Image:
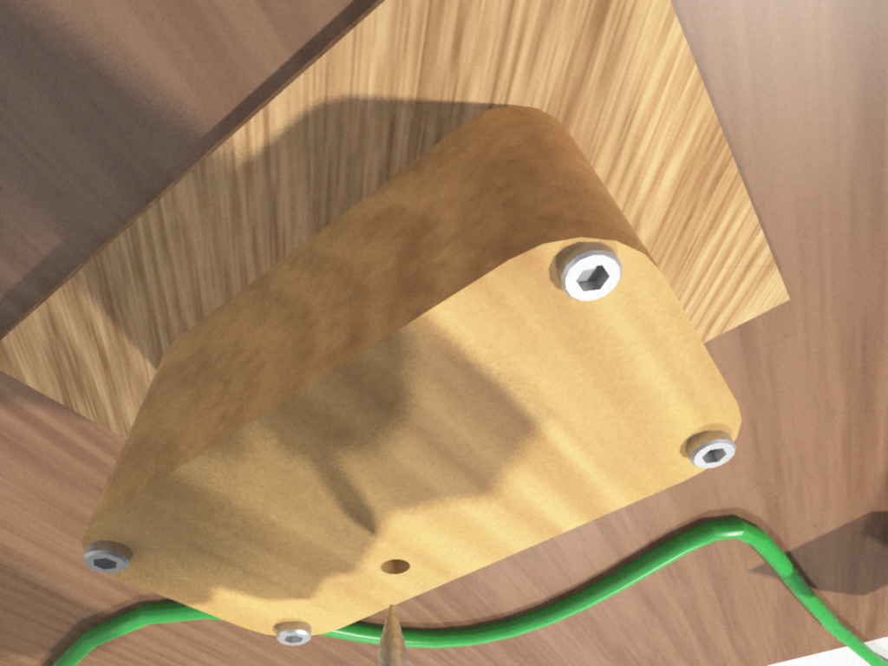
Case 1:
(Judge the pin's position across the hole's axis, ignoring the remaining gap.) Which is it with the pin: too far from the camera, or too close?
Too close to the camera, 3 mm.

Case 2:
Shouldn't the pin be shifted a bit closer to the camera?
No
